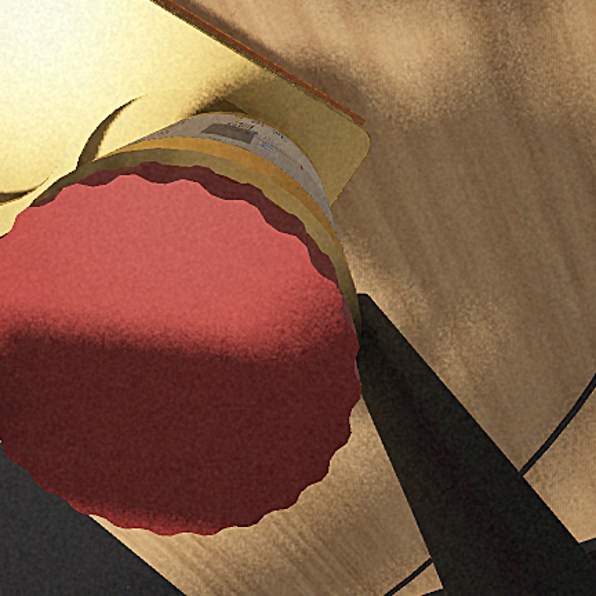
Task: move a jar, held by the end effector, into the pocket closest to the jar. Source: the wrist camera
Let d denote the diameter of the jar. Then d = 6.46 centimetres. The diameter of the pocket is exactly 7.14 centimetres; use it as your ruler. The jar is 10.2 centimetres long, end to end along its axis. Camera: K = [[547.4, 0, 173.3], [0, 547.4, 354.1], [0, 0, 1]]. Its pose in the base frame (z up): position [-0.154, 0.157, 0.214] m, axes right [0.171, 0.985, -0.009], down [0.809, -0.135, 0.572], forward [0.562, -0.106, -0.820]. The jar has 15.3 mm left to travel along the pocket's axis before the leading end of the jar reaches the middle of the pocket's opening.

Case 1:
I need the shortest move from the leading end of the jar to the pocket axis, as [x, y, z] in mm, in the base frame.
[-2.5, -13.1, 0.0]
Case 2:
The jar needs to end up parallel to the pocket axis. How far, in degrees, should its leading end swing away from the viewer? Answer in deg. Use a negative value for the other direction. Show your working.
Leading end at (220, 223)
50 mm back along its center line: (198, 274)
If it were straight, that would be at (233, 301)
The difference has a component of 27.6 px toward the viewer
At about 3.75 px/mm, that's 27.6 / 3.75 = 7.4 mm
Its back end leans asin(7.4 / 50) = 9° that way, so its leading end points away from the viewer
=> -9
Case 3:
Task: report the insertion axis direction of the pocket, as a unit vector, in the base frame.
[0.00, 0.00, -1.00]
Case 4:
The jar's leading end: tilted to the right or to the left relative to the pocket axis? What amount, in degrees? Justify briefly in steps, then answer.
Leading end at (220, 223)
50 mm back along its center line: (198, 274)
If it were straight, that would be at (233, 301)
The difference has a component of 33.5 px to the left
At about 4.24 px/mm, that's 33.5 / 4.24 = 7.9 mm
Its back end leans asin(7.9 / 50) = 9° that way, so its leading end points to the right
=> Right, 9 degrees
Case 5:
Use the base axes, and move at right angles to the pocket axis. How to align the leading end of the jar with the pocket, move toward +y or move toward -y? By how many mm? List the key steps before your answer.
Move to the right ≈ -13.3 mm, along [0.07, 1.00, 0.00]
Move away from the viewer ≈ -1.6 mm, along [1.00, -0.07, 0.00]
y: -13.3 × 1.0 + -1.6 × -0.07 = -13.2 mm
=> -y, 13.2 mm
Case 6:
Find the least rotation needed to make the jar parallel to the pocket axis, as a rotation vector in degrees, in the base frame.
[-8, 9, 0]
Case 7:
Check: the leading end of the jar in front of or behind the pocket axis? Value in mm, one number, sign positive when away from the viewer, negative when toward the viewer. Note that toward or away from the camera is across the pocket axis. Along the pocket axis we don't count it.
1.6
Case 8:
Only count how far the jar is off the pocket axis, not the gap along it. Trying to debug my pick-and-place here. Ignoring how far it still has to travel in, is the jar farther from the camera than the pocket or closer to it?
Farther
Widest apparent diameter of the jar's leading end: 193 px
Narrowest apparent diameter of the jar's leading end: 192 px
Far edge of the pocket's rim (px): (187, 297)
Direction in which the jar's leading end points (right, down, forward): [0.18, -0.45, 0.87]
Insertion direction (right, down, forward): [0.01, -0.57, 0.82]
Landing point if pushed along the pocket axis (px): (218, 206)
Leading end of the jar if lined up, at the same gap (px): (178, 222)
